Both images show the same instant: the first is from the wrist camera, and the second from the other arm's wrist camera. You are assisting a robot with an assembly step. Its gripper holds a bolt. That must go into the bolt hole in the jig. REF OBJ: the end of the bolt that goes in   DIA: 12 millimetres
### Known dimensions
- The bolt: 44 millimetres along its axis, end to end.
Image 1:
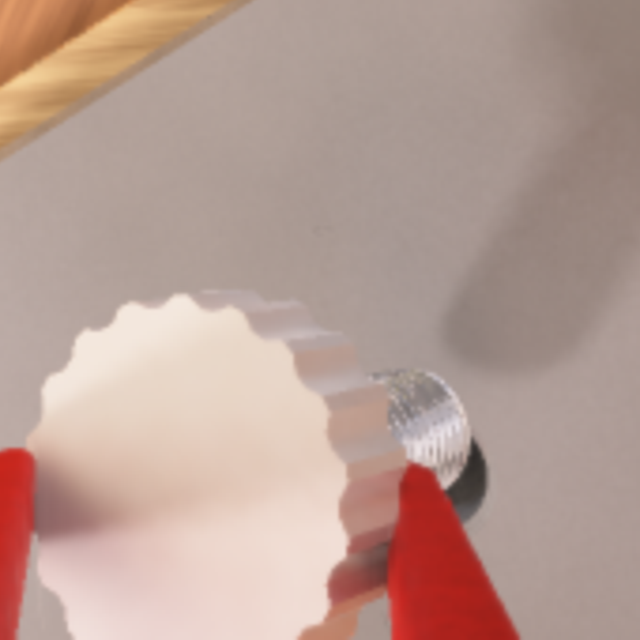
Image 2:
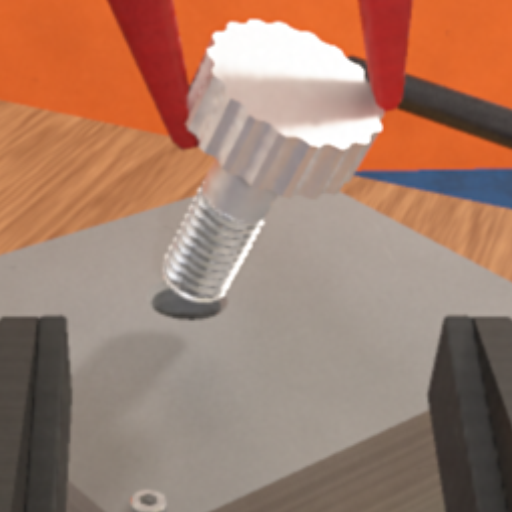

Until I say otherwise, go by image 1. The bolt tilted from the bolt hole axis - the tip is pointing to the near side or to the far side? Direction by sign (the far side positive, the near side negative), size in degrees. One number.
11
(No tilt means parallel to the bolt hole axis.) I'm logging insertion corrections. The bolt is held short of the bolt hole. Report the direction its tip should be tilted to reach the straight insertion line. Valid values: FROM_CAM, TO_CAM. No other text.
TO_CAM
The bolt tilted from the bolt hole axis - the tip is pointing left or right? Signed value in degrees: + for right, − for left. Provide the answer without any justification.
20
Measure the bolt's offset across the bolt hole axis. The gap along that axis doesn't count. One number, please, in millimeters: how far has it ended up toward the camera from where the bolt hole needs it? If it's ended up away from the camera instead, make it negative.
+8.4 mm
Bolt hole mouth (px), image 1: (424, 477)
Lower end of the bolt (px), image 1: (414, 431)
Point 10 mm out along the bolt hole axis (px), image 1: (408, 524)
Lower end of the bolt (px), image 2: (192, 278)
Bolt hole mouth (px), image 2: (186, 299)
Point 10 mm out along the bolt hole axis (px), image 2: (190, 249)
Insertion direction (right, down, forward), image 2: [-0.06, 0.86, 0.51]
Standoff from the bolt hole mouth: 9.0 mm
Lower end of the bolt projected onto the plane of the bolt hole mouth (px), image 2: (189, 324)
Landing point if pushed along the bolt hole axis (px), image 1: (428, 393)
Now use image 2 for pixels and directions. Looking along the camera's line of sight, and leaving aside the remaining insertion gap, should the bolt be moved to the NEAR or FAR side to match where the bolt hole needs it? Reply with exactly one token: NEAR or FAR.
FAR
